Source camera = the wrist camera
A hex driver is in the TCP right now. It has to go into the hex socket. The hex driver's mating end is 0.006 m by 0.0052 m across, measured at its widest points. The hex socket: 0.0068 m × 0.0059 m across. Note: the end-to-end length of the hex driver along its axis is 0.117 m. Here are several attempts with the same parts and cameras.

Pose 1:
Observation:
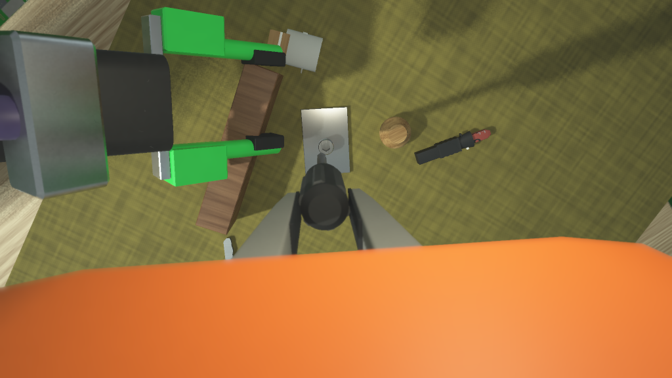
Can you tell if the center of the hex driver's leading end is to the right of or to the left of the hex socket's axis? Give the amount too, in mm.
3.6 mm left
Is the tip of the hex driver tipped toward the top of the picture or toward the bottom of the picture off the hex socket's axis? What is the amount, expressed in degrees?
0°
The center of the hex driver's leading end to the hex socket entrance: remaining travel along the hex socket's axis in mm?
Unclear from nearly end-on: probably 11 to 40 mm. A look from the side would settle it.

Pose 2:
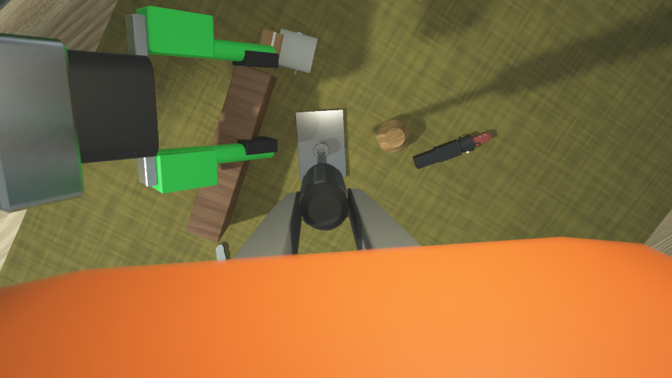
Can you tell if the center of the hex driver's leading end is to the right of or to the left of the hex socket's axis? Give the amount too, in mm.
0.0 mm
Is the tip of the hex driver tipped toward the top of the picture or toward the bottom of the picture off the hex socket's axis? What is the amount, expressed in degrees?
0°
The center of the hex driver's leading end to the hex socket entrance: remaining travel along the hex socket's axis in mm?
Unclear from nearly end-on: probably 2 to 30 mm. A look from the side would settle it.

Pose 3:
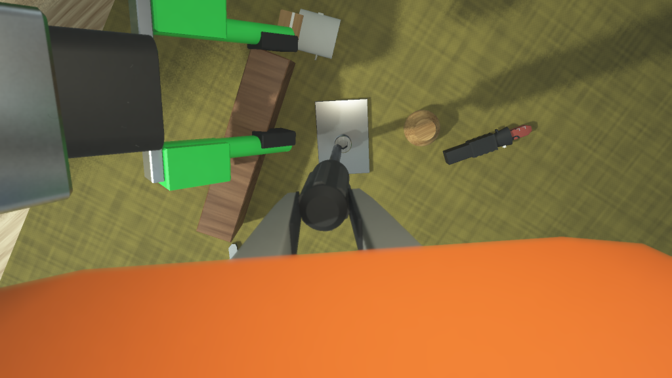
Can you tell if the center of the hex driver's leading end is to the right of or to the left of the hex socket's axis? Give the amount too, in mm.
3.5 mm left
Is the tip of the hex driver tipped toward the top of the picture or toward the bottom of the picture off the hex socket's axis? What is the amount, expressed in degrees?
2° up
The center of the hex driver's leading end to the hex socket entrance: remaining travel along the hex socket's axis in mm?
Unclear from nearly end-on: probably 0 to 8 mm. A look from the side would settle it.

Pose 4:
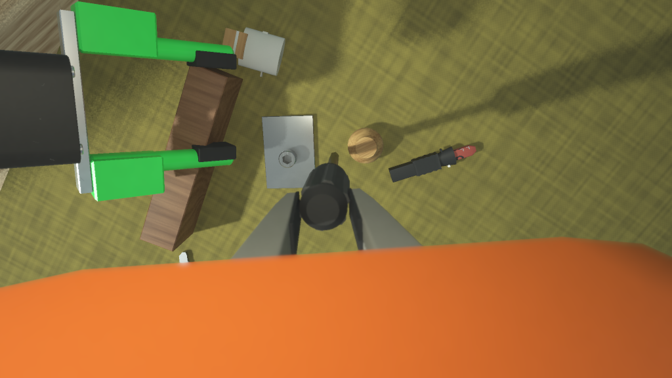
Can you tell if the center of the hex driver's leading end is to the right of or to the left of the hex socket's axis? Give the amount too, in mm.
31.9 mm right
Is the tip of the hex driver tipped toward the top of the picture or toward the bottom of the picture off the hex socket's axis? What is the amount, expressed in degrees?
0°
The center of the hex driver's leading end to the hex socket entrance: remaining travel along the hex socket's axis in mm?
Unclear from nearly end-on: probably 0 to 9 mm. A look from the side would settle it.

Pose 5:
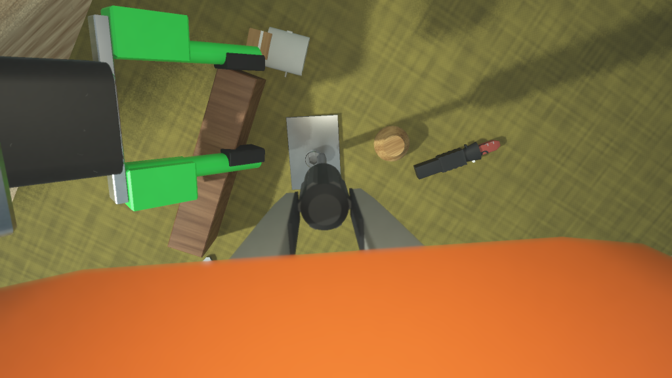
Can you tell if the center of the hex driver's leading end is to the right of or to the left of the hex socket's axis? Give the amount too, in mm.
5.3 mm right
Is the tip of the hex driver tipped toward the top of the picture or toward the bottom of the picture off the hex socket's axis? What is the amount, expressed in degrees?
1° down
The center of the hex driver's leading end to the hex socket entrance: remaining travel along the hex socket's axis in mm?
Unclear from nearly end-on: probably 0 to 8 mm. A look from the side would settle it.

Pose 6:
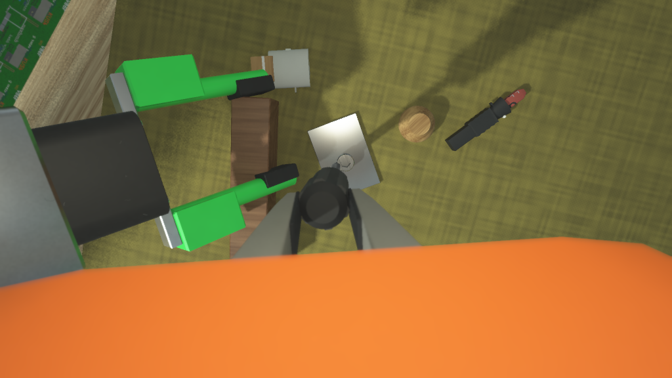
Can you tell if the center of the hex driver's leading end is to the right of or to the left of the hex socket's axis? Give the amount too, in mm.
6.1 mm left
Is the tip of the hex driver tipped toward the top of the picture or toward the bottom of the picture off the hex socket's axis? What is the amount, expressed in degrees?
1° up
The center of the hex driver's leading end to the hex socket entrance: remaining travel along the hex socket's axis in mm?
Unclear from nearly end-on: probably 0 to 6 mm. A look from the side would settle it.

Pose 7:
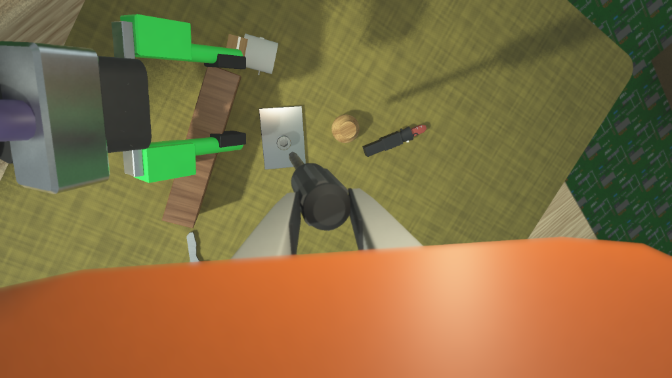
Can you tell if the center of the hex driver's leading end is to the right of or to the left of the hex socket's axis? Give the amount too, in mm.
0.1 mm right
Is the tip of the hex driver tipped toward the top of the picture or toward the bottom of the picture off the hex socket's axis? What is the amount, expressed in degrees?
0°
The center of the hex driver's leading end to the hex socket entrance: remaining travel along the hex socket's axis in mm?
Unclear from nearly end-on: probably 39 to 71 mm. A look from the side would settle it.

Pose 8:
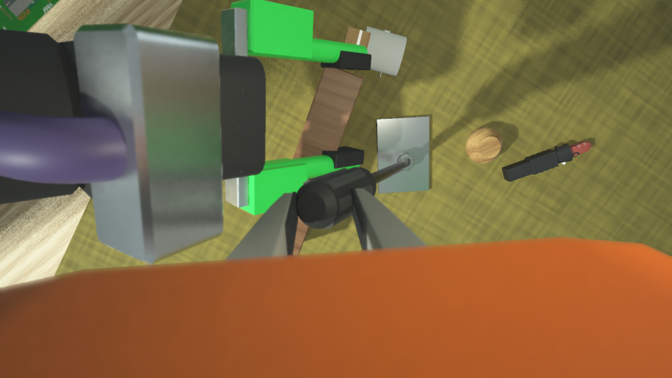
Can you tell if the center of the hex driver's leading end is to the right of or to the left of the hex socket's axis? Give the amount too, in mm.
4.0 mm left
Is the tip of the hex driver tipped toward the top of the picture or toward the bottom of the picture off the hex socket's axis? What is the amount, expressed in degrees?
2° down
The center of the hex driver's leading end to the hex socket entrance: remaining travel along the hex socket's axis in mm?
5.8 mm
